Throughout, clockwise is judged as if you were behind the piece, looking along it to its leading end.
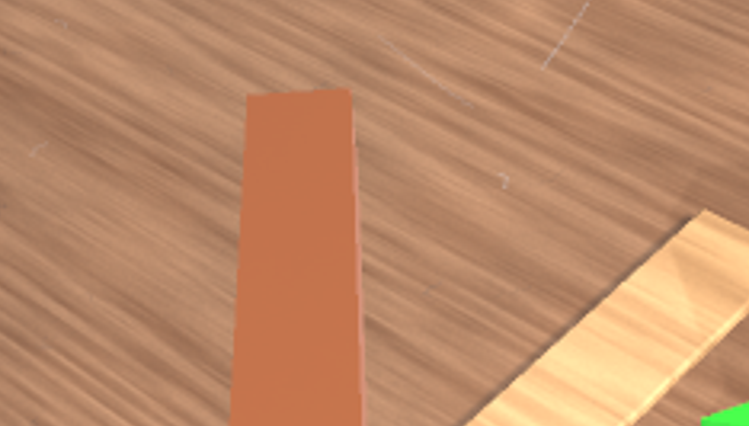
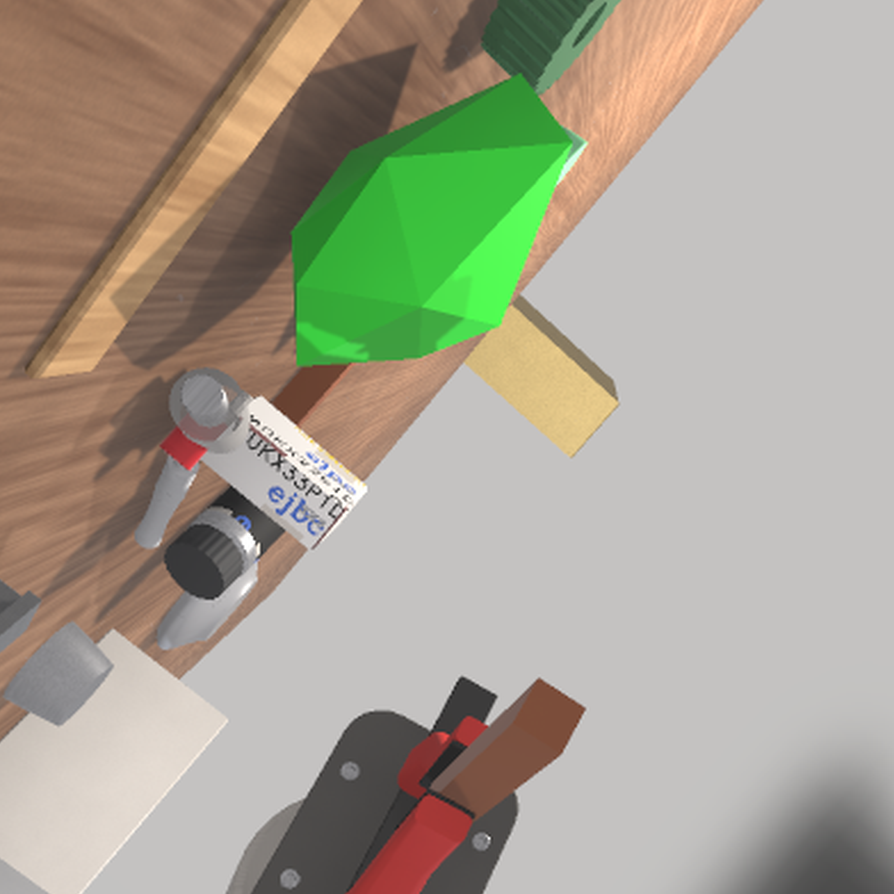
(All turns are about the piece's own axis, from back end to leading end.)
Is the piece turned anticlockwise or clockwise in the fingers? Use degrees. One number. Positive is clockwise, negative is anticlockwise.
-3
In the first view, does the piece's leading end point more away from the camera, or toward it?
away
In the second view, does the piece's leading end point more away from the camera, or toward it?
toward
